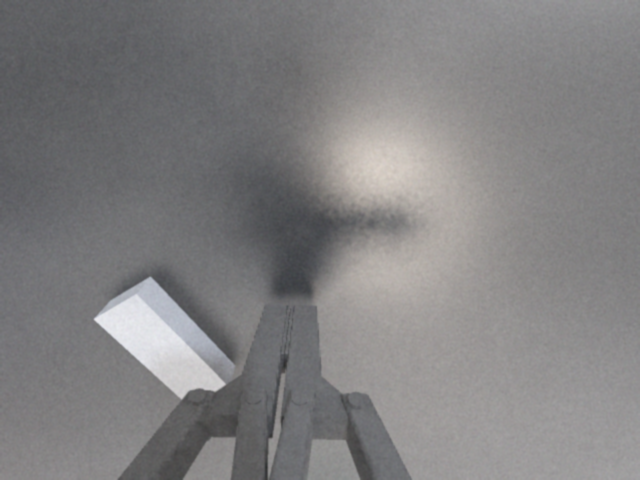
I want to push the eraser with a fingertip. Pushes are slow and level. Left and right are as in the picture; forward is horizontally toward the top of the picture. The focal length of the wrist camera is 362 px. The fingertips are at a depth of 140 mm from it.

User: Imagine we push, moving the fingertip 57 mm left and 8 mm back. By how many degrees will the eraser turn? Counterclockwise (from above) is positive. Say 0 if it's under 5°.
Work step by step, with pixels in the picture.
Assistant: The push goes from (291, 314) to (147, 330).
In the picture, it goes mostly left.
The center of mass is at (170, 344).
The push's line passes above the center of mass.
Pushing left, above the center of mass, turns it counterclockwise.
Answer: 38

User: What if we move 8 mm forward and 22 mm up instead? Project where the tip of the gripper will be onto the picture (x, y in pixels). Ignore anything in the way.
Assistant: (284, 337)

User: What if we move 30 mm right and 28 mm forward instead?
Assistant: (371, 252)

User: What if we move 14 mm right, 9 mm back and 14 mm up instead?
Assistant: (327, 357)

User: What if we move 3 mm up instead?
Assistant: (290, 319)

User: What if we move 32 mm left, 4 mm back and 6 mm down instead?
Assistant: (213, 314)

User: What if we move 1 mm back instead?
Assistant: (291, 315)
